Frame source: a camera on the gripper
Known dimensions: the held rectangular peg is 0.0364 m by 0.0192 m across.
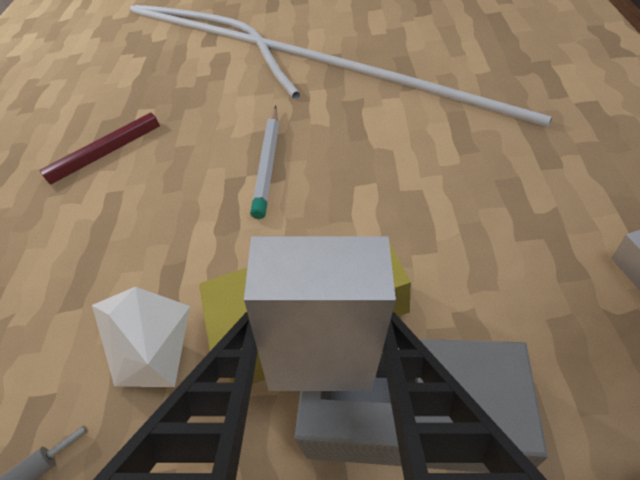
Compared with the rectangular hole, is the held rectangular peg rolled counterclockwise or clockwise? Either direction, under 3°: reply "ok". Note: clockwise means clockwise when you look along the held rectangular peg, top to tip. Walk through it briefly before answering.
Across its tip, its midline runs from (270, 364) to (369, 364)
Matched to the rectangular hole, that would run from (271, 360) to (369, 369)
So it's rolled about 6° counterclockwise
Answer: Counterclockwise

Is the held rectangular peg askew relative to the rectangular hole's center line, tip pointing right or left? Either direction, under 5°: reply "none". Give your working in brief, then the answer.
Tip at (320, 364)
50 mm back along its center line: (319, 295)
If it were straight, that would be at (296, 292)
The difference has a component of 22.2 px right
At about 3.58 px/mm, that's 22.2 / 3.58 = 6.2 mm
Its top leans asin(6.2 / 50) = 7° that way, so its tip points left
Answer: Left

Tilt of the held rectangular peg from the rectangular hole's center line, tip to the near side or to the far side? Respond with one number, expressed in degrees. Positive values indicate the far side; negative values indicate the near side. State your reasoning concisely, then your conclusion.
If it were straight, the held rectangular peg would be seen about 24° from end-on
It's seen about 22° from end-on
Its top leans 24 - 22 = 2° to the near side, so its tip points to the far side
Answer: 2

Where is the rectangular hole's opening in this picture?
(369, 376)

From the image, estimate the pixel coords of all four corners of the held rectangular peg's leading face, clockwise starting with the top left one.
(272, 340), (368, 340), (371, 390), (268, 390)

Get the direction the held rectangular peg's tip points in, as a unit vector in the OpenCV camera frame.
[0.00, 0.60, 0.80]

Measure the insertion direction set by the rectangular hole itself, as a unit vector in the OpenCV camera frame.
[0.13, 0.62, 0.77]

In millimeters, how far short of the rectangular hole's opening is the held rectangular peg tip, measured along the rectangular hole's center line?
14.3 mm

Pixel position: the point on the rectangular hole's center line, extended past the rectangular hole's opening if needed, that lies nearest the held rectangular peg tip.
(367, 361)

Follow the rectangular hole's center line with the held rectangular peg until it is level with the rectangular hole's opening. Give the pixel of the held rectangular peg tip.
(325, 379)
